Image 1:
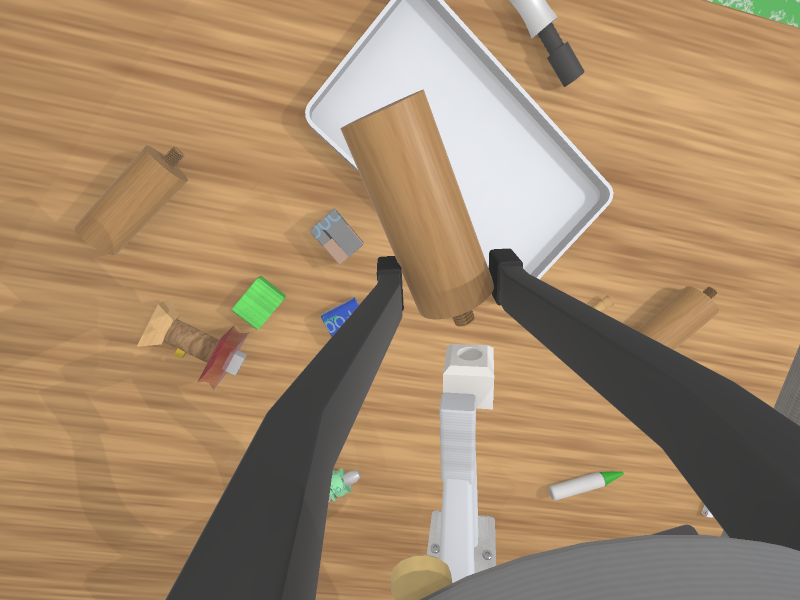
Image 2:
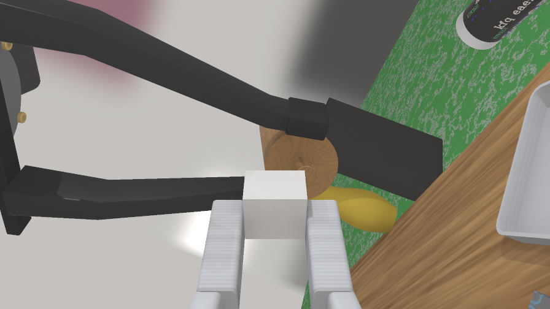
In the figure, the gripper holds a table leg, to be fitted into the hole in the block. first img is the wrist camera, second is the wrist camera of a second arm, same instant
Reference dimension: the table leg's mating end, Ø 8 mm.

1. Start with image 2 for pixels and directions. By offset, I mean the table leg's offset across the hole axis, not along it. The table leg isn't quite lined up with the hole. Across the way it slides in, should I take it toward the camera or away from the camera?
toward

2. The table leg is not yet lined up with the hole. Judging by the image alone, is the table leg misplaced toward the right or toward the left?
Toward the right

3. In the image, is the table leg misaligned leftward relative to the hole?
No

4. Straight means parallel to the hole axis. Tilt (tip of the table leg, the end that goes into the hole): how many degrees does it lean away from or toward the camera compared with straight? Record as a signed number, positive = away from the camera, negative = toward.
-18°

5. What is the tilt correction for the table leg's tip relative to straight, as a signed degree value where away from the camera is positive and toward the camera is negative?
+18°

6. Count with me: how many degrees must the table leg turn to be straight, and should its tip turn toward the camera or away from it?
18 degrees, away from the camera.

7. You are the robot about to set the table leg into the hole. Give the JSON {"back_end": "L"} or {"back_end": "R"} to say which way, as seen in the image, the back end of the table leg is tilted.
{"back_end": "L"}

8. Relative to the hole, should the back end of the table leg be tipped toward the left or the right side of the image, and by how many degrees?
Toward the right side, 6 degrees

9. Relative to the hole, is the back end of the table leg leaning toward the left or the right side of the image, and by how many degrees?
Toward the left side, 6 degrees
